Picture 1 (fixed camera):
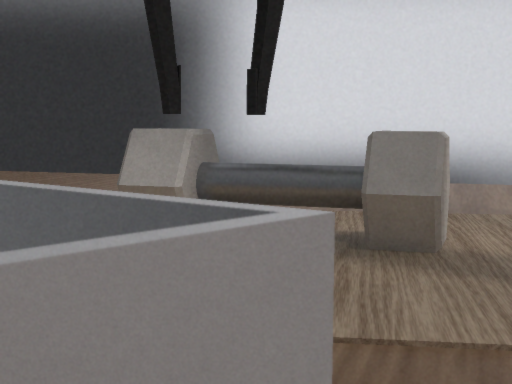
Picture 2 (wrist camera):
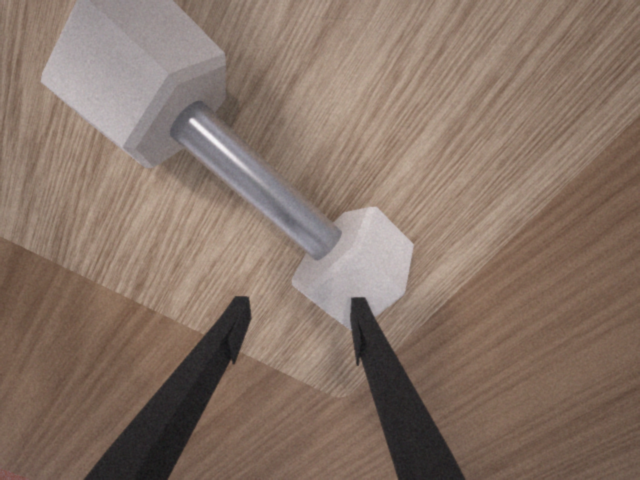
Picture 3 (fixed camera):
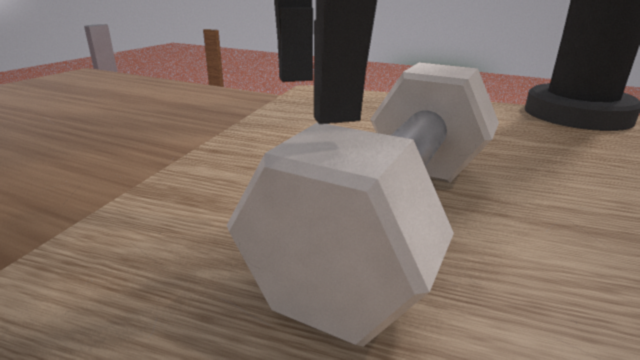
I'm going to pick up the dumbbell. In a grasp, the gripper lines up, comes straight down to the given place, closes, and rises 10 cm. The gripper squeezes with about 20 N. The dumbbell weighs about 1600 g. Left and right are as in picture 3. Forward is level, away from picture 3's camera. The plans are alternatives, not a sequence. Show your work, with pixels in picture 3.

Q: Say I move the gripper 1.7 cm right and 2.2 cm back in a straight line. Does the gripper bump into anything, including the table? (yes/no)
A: Path of the gripper's tip: (313, 96) to (364, 114)
Height above the table: 7.2 cm to 7.2 cm
Nothing is in the way.
Answer: no

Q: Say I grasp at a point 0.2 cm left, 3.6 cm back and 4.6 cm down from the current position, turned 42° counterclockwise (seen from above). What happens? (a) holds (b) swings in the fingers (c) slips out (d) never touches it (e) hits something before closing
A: Open fingertips: (248, 234) and (369, 283)
Their height above the table: 2.6 cm
Way in: a finger hits the dumbbell at (377, 181).
Answer: e

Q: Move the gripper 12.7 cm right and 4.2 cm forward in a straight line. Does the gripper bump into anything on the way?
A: Path of the gripper's tip: (313, 96) to (588, 76)
Height above the table: 7.2 cm to 7.2 cm
Nothing is in the way.
Answer: No.

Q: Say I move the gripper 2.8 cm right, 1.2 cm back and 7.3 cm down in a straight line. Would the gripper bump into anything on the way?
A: Path of the gripper's tip: (313, 96) to (377, 276)
Height above the table: 7.2 cm to -0.2 cm
After 1.0 cm, a finger hits the dumbbell at (363, 144).
Answer: Yes.
